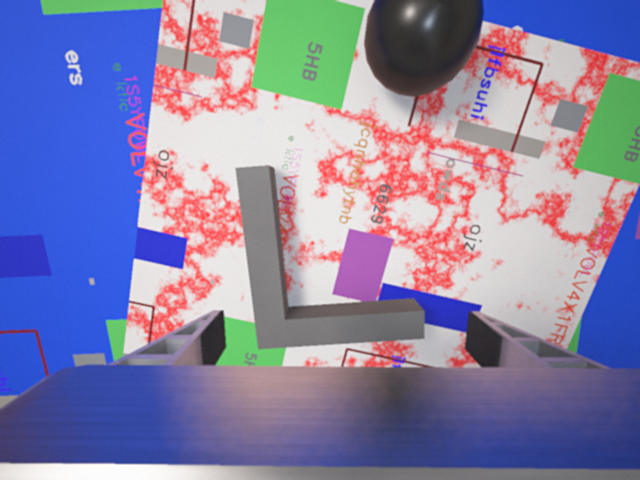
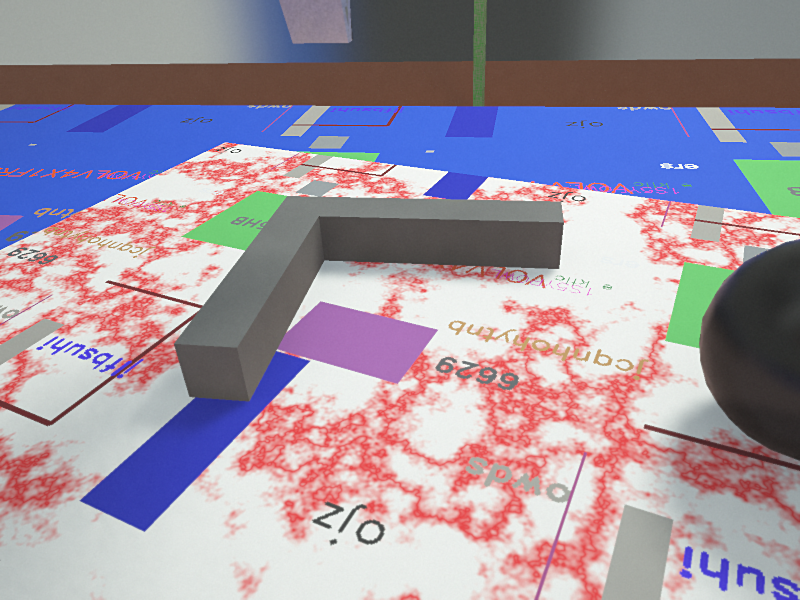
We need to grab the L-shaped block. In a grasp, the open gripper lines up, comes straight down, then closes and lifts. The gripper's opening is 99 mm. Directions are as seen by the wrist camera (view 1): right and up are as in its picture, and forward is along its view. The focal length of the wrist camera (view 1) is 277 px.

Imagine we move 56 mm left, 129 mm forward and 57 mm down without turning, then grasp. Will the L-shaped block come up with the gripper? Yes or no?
No
